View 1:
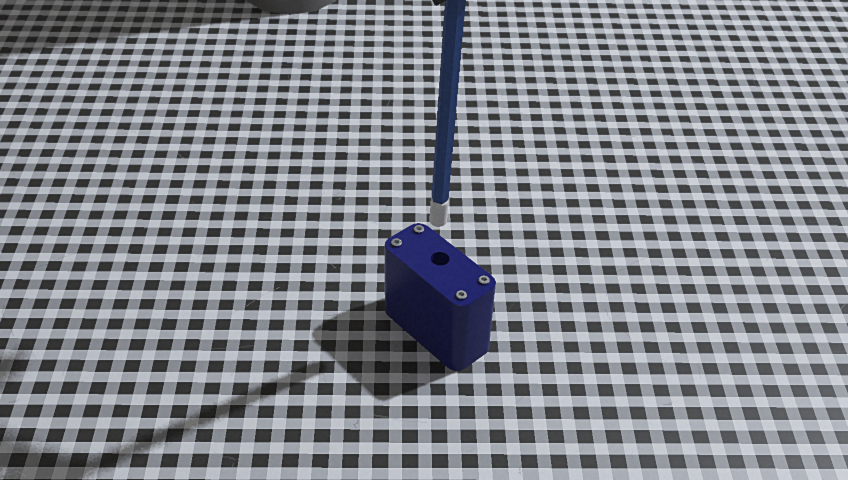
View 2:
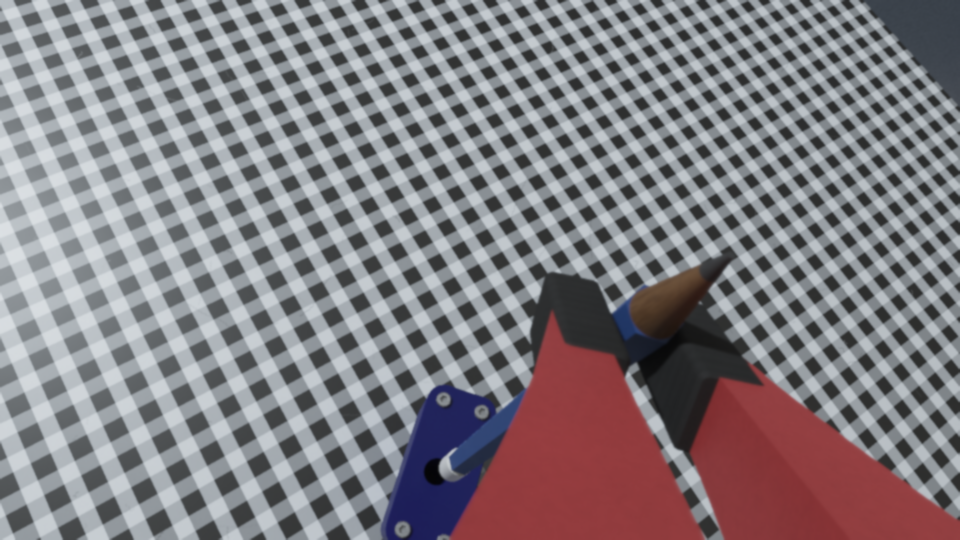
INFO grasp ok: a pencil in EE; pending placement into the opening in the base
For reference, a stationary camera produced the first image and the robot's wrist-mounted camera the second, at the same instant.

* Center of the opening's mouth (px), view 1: (440, 258)
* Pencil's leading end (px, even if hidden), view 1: (438, 222)
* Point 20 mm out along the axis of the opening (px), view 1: (441, 226)
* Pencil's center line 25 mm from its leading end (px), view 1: (441, 180)
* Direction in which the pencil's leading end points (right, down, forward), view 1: [-0.04, 0.67, 0.74]
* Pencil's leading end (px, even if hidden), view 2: (451, 468)
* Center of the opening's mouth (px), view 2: (436, 471)
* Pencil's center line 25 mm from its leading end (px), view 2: (468, 455)
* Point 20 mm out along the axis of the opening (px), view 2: (444, 466)
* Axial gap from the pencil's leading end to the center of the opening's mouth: 23.3 mm
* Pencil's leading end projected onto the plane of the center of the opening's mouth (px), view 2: (442, 474)
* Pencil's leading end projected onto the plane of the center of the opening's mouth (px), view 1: (436, 260)
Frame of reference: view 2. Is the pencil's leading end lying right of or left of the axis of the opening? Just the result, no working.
Right
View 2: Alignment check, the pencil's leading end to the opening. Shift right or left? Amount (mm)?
1.7 mm left
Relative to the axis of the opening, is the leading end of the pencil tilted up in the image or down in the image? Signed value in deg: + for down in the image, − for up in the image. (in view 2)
3
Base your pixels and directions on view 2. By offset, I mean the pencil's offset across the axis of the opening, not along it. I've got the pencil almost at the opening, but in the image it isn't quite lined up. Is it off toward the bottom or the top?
bottom
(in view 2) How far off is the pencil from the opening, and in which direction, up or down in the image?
0.9 mm down
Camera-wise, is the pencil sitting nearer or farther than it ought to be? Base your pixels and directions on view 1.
nearer
